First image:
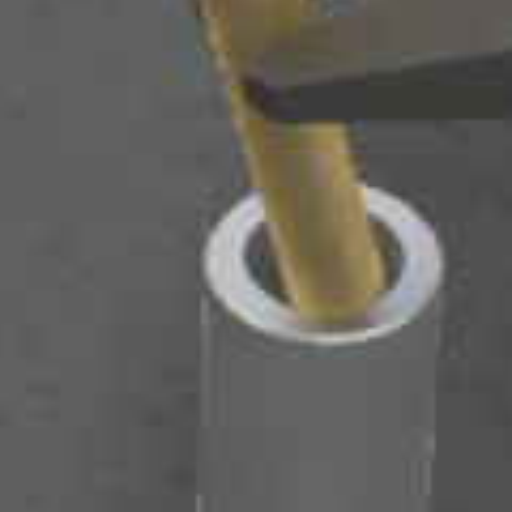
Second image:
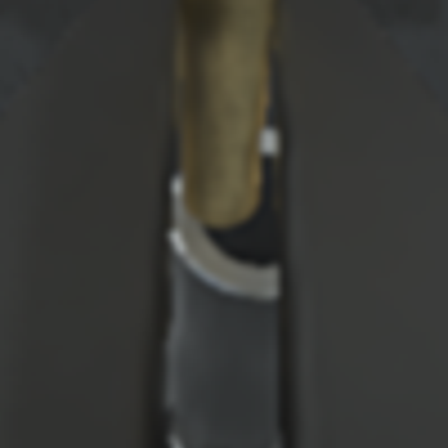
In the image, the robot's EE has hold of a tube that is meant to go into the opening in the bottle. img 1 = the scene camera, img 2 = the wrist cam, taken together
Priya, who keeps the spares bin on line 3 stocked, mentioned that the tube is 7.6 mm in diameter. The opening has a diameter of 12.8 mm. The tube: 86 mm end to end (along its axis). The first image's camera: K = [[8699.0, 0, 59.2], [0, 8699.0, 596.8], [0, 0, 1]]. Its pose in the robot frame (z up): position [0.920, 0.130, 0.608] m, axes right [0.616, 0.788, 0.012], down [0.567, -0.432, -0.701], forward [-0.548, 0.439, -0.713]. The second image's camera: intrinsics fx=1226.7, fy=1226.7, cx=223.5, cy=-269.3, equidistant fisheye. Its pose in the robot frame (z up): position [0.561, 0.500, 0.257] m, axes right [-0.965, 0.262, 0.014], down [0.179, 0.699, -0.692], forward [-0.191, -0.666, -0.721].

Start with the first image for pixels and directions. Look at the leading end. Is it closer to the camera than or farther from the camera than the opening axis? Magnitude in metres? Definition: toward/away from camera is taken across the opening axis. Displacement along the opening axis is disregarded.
0.0044 m closer

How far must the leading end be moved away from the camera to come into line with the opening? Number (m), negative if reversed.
0.0044

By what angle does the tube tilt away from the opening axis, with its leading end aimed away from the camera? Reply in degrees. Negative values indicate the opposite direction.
5.3

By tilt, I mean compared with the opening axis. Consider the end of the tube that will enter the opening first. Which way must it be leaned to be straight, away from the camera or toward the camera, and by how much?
Toward the camera, 5.3°
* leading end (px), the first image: (336, 283)
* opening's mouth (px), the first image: (324, 256)
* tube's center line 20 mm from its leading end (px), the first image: (285, 111)
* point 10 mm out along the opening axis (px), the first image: (328, 163)
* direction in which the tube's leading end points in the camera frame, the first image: [0.22, 0.63, 0.75]
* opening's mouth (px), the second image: (262, 209)
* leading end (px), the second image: (219, 195)
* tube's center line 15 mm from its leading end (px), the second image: (223, 99)
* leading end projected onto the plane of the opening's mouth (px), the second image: (219, 200)
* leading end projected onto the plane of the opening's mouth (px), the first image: (335, 295)
